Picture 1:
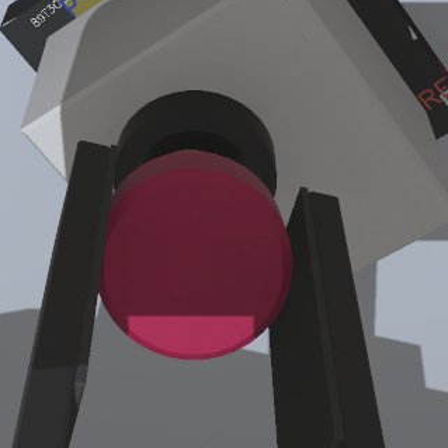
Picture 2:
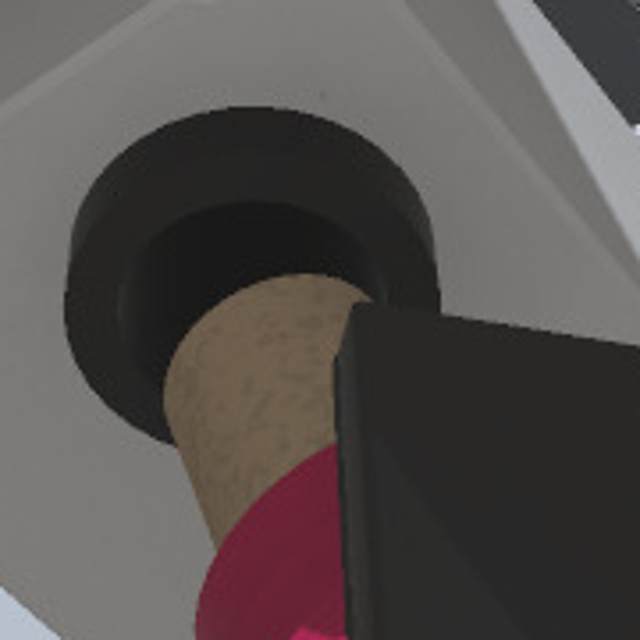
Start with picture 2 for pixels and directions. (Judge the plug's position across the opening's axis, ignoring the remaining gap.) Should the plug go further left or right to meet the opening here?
left
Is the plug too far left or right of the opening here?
right
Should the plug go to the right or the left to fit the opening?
It should go to the left.
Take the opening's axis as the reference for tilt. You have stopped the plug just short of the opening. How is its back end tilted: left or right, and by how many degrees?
Right, 19°
